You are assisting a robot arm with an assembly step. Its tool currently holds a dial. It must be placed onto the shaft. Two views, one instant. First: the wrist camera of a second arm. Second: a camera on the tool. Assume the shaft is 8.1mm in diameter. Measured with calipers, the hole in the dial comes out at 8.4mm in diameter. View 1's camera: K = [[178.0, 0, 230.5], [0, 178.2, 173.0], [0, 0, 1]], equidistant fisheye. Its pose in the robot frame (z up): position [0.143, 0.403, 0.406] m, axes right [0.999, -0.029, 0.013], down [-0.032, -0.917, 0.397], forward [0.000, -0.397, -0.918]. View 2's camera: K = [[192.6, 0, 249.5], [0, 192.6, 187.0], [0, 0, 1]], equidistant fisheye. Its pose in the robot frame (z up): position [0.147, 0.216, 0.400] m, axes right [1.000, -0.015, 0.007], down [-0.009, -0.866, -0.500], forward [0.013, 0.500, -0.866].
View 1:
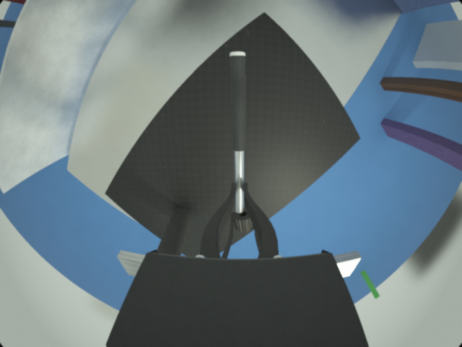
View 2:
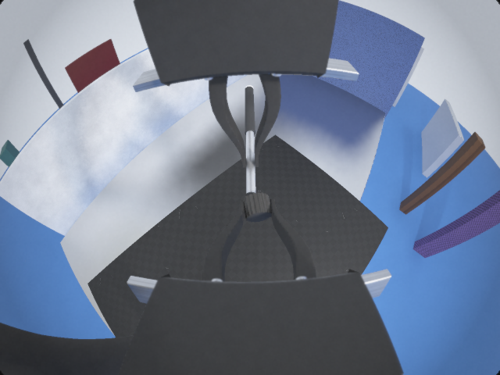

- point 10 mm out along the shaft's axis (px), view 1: (239, 217)
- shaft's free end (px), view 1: (239, 210)
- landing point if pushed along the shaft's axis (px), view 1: (243, 210)
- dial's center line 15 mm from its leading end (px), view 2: (258, 214)
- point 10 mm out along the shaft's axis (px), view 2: (251, 204)
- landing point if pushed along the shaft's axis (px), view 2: (255, 193)
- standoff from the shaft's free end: 5 mm
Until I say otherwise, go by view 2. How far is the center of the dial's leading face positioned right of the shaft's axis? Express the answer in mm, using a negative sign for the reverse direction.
4
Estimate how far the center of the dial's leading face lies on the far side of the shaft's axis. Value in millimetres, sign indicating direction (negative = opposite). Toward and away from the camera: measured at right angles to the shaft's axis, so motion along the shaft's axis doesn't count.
0
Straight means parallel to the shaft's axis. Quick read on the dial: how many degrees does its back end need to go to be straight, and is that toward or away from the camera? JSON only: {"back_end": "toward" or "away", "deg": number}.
{"back_end": "away", "deg": 5}
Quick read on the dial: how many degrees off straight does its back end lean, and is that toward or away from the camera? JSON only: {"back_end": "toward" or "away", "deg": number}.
{"back_end": "toward", "deg": 5}
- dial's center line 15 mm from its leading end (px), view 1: (244, 224)
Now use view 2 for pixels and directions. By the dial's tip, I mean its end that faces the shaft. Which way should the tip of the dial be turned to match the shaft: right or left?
Right
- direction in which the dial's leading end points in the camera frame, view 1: [-0.17, -0.90, -0.40]
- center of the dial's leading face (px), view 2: (255, 198)
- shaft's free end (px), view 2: (251, 193)
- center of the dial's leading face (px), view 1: (243, 213)
